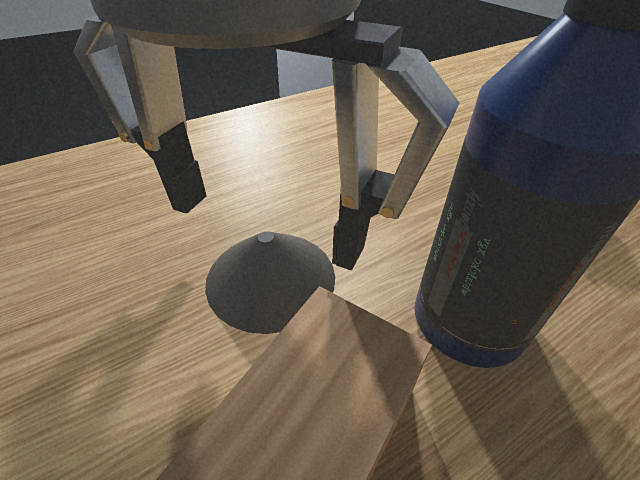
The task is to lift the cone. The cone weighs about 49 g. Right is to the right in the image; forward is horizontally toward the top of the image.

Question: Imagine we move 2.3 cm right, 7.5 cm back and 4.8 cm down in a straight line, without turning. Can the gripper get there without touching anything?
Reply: No.
